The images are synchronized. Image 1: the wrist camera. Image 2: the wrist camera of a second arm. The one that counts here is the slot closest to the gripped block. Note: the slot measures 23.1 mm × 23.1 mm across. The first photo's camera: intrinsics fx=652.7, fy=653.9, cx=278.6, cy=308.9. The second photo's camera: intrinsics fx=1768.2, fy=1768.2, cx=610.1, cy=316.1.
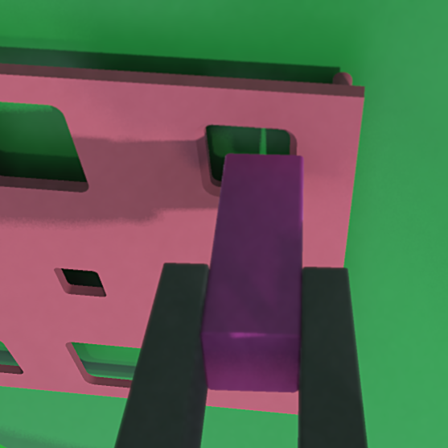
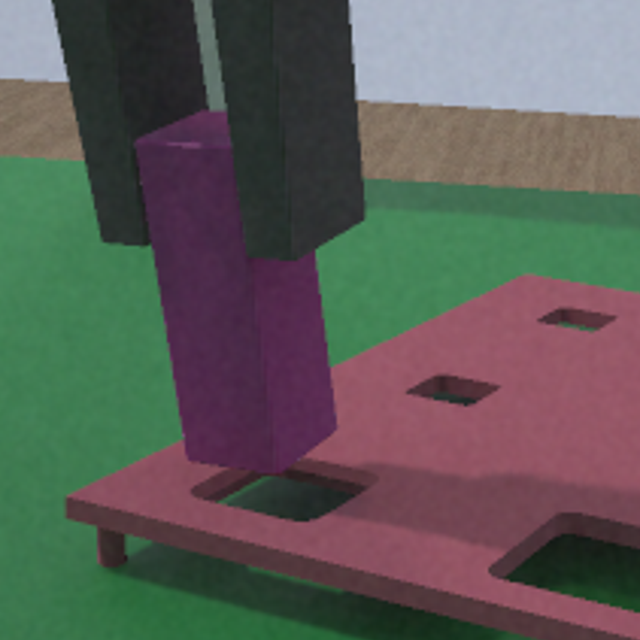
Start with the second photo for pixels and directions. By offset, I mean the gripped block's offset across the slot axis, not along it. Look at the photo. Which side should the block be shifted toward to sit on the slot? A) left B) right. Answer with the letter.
B
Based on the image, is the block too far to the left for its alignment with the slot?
Yes
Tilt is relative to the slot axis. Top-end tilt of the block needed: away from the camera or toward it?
The top end needs tilting 4° away from the camera.
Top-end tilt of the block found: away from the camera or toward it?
The top end is tilted 4° toward the camera.
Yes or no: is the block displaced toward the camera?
No
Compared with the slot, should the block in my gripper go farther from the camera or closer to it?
It should go closer to the camera.
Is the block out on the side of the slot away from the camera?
Yes
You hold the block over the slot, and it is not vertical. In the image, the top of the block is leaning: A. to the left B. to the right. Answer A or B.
A
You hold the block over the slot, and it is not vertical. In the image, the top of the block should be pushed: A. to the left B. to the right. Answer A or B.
B
